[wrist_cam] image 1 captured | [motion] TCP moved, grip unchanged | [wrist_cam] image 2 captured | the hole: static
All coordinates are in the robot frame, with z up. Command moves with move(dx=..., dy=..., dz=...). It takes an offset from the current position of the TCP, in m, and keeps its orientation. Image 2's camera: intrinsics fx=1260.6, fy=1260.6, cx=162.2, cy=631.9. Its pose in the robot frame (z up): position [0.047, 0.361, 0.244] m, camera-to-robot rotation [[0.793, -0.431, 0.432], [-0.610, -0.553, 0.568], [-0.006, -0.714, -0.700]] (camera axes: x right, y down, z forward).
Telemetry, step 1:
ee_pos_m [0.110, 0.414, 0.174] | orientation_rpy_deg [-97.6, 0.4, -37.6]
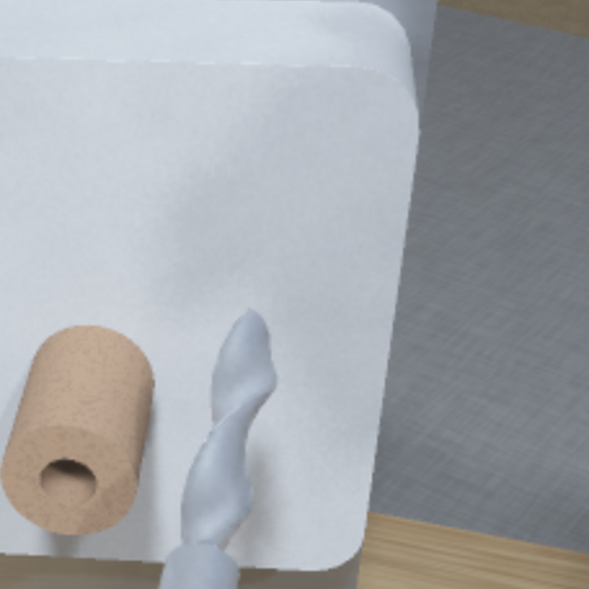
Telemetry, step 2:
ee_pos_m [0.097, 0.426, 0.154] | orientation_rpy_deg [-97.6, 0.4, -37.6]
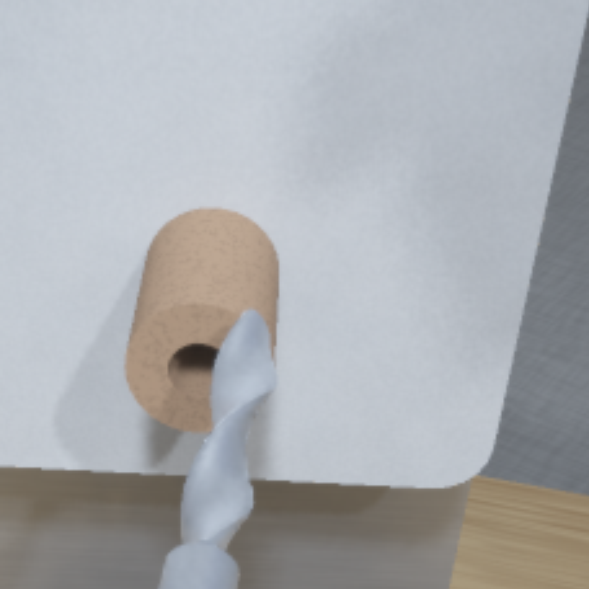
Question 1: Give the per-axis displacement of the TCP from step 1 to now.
[-0.013, 0.012, -0.020]

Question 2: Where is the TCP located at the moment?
[0.097, 0.426, 0.154]

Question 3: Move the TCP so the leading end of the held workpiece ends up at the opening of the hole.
move(dx=-0.002, dy=0.009, dz=-0.009)
